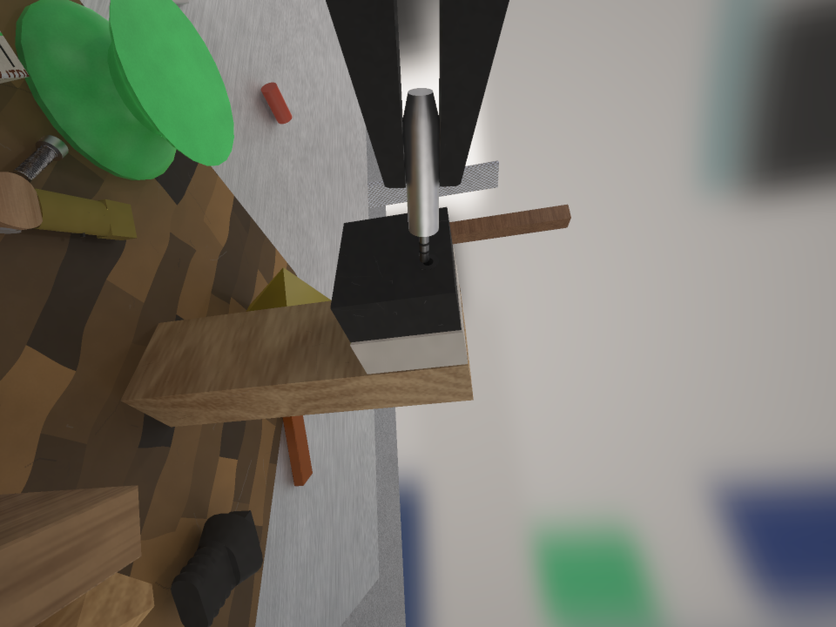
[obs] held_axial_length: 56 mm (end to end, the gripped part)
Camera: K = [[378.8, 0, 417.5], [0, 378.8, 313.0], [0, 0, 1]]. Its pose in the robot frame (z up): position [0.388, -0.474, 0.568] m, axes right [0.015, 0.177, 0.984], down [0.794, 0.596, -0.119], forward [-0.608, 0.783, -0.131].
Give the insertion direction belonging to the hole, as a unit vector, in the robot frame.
[0.00, 1.00, 0.00]
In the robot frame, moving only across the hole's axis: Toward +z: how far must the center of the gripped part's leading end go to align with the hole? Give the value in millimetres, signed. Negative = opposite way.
+1
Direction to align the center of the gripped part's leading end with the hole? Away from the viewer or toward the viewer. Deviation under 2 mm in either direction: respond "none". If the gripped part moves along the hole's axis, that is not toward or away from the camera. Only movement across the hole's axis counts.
none
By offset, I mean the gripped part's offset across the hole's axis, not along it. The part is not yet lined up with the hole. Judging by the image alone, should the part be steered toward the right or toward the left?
Toward the right
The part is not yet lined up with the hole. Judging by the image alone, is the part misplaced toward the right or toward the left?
Toward the left
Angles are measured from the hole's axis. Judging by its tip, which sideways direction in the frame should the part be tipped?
Right
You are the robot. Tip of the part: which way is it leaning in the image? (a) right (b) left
b
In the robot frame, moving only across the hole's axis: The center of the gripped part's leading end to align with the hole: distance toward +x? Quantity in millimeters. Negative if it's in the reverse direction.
0
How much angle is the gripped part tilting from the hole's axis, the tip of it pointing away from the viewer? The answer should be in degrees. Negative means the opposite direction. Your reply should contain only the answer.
-6
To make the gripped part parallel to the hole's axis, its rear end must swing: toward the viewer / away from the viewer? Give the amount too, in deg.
toward, 6°
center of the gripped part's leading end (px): (424, 260)
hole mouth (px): (428, 261)
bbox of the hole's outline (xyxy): [423, 258, 433, 265]
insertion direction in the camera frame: [0.18, 0.60, 0.78]
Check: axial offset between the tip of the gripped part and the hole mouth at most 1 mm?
yes
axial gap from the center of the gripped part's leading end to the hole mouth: 0 mm
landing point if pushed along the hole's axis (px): (424, 261)
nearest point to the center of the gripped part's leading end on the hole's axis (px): (428, 261)
